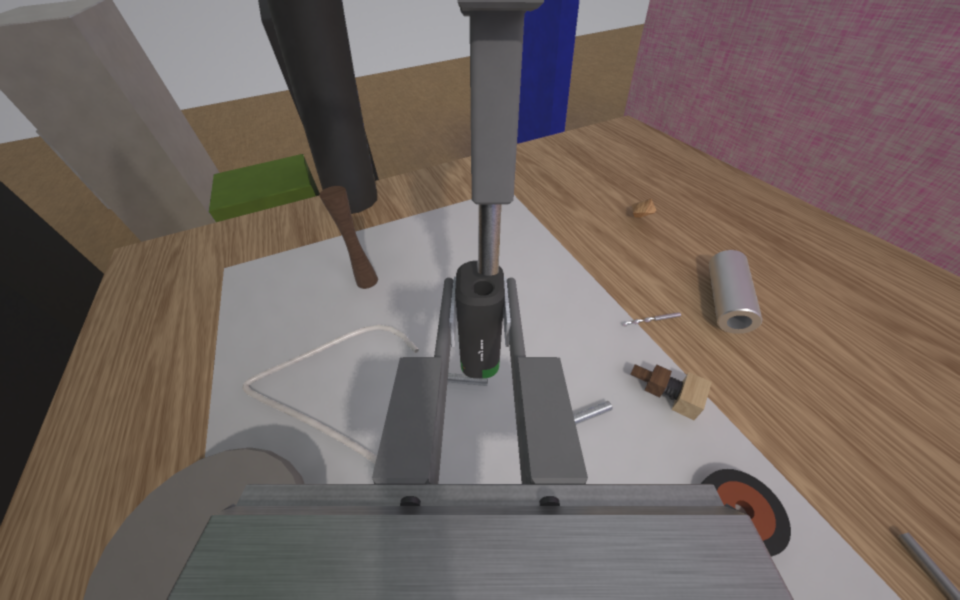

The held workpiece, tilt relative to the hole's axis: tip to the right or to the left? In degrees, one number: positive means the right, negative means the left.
-1
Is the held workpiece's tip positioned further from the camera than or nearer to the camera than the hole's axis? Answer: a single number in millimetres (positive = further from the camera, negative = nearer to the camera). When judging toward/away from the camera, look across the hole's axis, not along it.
+0.1
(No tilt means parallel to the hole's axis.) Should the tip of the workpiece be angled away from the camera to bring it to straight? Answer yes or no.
yes
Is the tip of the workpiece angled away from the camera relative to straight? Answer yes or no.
no
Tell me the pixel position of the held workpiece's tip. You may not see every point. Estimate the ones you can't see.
(488, 270)
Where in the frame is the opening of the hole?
(483, 287)
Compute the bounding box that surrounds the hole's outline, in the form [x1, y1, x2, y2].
[472, 279, 493, 294]
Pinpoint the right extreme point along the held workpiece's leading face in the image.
(498, 271)
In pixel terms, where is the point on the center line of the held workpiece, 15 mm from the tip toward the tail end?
(489, 236)
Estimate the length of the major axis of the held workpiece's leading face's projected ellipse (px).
21
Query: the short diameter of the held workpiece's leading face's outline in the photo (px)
9
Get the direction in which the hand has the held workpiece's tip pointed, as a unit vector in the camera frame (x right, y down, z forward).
[-0.02, 0.87, 0.49]
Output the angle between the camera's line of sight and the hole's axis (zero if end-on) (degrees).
45
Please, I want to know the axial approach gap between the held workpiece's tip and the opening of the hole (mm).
9.3
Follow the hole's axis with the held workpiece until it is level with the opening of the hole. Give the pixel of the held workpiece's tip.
(487, 286)
